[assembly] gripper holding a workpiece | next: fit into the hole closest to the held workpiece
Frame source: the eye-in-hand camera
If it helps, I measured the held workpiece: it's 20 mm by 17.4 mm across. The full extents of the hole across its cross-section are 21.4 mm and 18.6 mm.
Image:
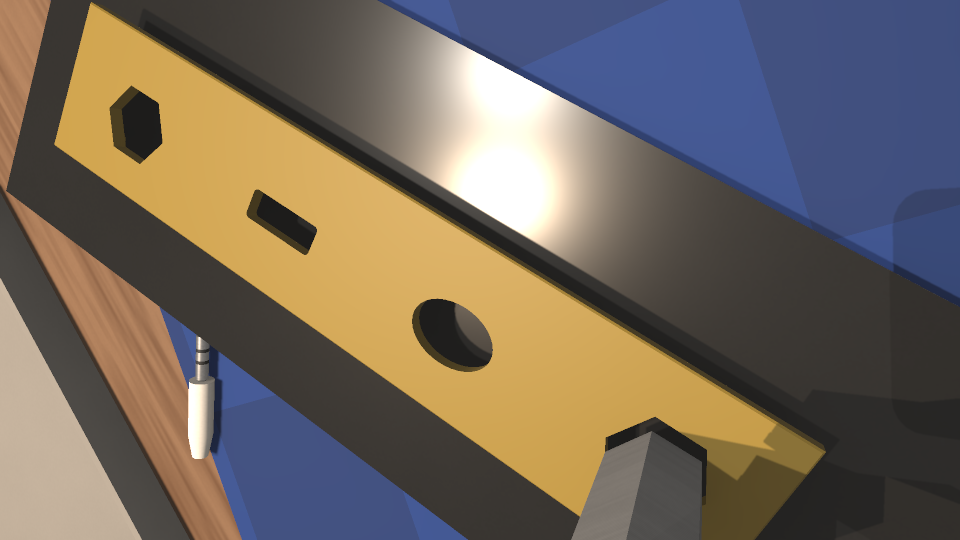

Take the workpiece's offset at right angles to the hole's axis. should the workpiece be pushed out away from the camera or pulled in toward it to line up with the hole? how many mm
pulled in toward the camera, 1.3 mm
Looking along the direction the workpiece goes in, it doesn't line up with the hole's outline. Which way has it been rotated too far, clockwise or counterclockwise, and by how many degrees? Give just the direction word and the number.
counterclockwise 2
